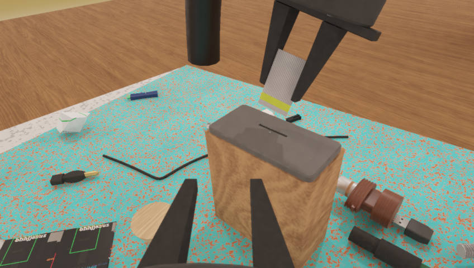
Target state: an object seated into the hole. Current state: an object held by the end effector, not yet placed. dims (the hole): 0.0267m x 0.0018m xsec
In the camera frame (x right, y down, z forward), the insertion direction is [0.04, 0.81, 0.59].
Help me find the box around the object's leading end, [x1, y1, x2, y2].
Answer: [258, 102, 285, 116]

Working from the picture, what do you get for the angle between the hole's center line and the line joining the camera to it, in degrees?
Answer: 55

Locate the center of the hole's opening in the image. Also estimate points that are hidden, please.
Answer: (272, 130)

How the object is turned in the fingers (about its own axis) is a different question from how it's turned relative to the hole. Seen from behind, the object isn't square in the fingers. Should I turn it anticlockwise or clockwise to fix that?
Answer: clockwise

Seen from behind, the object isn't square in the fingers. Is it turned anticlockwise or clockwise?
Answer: anticlockwise

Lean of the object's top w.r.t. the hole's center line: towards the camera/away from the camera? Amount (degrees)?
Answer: 7° away

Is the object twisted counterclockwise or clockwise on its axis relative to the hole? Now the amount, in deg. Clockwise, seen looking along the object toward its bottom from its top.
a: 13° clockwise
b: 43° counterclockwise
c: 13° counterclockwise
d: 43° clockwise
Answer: c

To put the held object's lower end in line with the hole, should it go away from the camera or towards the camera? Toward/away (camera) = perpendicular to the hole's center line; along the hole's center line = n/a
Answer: towards

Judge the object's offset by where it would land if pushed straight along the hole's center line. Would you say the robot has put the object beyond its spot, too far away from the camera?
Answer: Yes

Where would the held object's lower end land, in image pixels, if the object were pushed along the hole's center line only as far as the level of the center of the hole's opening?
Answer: (271, 121)

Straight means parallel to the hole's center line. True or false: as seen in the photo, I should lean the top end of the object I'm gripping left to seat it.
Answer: True

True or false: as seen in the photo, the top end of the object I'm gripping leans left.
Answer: False

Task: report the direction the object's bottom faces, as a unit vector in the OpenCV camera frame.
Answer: [-0.30, 0.82, 0.49]

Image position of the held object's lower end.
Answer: (271, 109)

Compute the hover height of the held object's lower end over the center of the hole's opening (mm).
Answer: 11.5

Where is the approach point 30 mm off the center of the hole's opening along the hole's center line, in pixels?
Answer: (274, 97)
